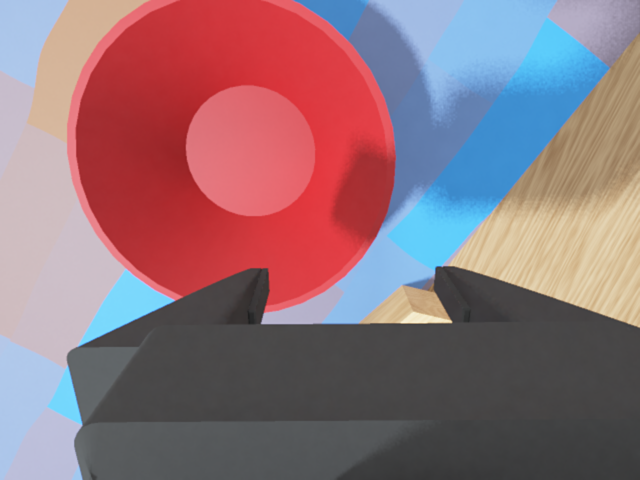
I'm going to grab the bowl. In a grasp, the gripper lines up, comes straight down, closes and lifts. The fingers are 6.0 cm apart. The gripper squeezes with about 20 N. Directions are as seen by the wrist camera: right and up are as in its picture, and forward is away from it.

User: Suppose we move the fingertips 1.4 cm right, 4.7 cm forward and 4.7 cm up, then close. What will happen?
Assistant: It swings in the fingers, since they grip too far from its center of mass.

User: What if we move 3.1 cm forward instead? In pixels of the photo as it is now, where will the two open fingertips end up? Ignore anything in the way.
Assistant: [277, 272] and [414, 271]

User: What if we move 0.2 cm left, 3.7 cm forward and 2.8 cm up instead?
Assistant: [275, 209] and [408, 207]
